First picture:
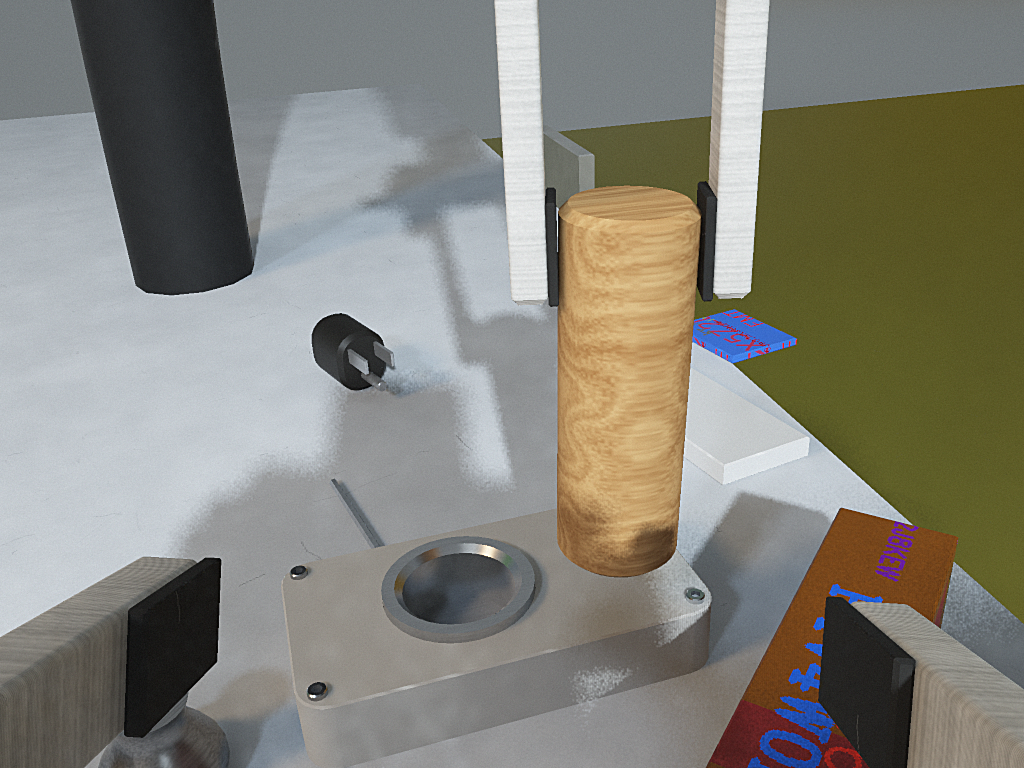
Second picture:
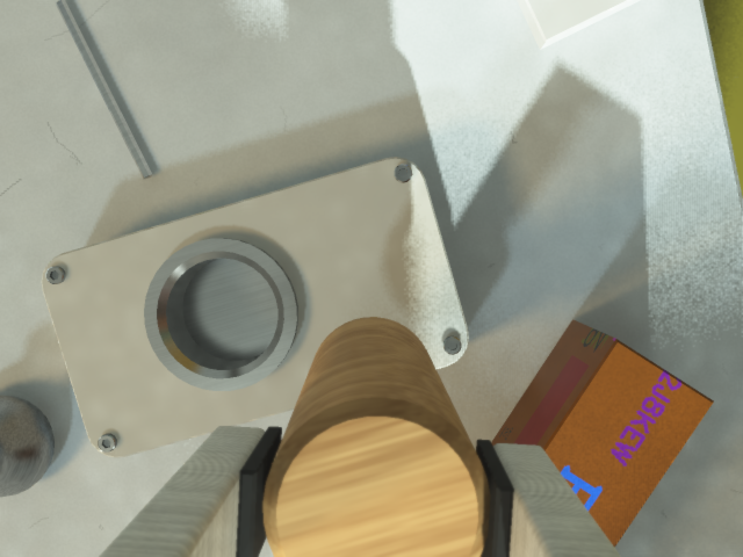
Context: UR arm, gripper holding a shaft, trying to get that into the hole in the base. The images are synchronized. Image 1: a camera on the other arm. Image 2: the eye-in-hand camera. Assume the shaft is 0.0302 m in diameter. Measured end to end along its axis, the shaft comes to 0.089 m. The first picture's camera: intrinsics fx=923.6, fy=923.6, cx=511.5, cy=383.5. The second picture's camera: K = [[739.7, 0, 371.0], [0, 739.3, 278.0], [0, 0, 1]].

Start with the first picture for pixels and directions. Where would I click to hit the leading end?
(616, 544)
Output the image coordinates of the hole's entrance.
(458, 581)
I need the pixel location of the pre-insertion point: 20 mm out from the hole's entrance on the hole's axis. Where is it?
(452, 521)
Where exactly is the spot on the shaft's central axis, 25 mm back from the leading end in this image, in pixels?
(619, 460)
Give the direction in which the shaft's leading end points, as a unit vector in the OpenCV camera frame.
[0.02, 0.89, 0.46]
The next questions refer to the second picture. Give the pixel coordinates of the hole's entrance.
(220, 315)
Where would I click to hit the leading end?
(372, 375)
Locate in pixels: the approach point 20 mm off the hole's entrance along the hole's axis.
(201, 323)
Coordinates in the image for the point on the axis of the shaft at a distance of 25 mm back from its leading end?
(372, 399)
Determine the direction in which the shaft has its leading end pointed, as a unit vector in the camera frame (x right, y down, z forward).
[-0.01, -0.07, 1.00]
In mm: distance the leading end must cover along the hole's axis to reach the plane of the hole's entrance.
19 mm
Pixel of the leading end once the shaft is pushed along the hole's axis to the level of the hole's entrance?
(373, 363)
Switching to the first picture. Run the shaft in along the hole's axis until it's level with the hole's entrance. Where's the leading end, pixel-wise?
(616, 604)
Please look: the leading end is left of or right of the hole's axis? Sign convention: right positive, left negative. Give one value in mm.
42
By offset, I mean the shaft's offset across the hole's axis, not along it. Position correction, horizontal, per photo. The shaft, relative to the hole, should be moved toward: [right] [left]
Left
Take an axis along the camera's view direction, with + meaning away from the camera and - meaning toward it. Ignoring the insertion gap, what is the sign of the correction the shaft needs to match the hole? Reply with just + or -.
+
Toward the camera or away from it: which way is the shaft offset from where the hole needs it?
Toward
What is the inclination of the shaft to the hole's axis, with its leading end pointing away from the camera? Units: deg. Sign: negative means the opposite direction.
1
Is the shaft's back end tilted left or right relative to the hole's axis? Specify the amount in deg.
2° right
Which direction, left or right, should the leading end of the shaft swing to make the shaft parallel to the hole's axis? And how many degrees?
2° right
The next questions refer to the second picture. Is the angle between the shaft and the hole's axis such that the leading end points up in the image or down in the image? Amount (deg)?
1° up
